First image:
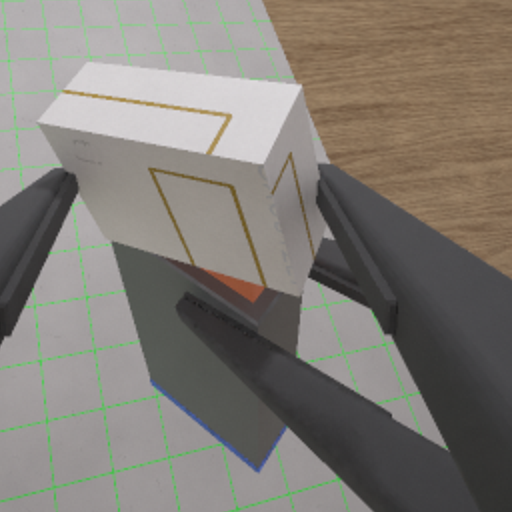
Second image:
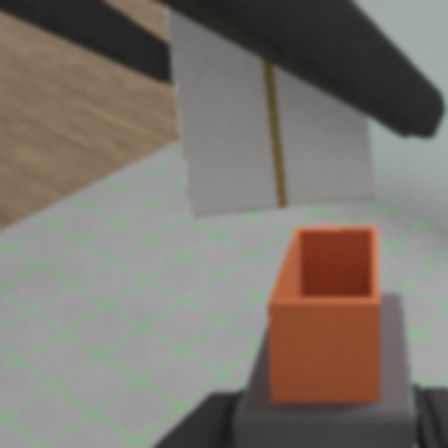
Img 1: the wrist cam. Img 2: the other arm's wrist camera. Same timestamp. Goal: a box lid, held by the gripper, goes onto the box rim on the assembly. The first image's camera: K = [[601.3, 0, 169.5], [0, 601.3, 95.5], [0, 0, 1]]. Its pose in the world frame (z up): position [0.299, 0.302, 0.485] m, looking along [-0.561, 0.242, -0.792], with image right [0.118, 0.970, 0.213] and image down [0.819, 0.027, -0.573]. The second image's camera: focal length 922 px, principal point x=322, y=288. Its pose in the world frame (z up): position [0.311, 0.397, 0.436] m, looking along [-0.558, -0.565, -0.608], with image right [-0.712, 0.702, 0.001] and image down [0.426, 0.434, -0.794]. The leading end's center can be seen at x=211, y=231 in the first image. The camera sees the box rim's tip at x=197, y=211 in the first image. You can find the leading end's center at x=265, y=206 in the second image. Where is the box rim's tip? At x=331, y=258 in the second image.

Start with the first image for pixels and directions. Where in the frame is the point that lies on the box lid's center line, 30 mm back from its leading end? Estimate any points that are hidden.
x=164, y=113
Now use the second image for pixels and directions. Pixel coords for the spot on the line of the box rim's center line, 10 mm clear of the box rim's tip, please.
x=329, y=170
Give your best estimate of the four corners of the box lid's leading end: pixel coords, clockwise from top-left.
x=189, y=212, x=312, y=199, x=376, y=198, x=191, y=217
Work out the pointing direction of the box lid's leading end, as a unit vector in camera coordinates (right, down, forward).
[0.10, 0.99, 0.11]
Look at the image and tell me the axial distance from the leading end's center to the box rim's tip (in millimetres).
7.8 mm
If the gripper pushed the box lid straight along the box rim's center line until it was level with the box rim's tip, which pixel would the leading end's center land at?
x=268, y=280
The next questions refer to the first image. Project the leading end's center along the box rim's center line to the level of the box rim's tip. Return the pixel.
x=213, y=255
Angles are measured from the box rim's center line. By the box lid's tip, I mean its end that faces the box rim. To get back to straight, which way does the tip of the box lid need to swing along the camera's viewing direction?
Away from the camera
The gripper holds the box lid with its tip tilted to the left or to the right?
The tip is tilted to the right.
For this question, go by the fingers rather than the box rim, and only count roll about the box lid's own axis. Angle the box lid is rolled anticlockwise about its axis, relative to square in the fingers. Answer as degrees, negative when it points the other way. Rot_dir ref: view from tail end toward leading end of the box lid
-27
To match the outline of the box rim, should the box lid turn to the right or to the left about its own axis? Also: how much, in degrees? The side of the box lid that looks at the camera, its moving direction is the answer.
left, 12°
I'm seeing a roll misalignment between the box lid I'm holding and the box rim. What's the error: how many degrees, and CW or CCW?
12° CCW
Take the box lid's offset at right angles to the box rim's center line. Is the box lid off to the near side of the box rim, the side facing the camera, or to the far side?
near
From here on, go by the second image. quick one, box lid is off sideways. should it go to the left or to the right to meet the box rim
to the right
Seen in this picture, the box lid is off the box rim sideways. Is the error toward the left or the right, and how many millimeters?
Toward the left, 6.9 mm
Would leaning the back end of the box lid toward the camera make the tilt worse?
No
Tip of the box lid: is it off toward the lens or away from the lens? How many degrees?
Toward the lens, 10°
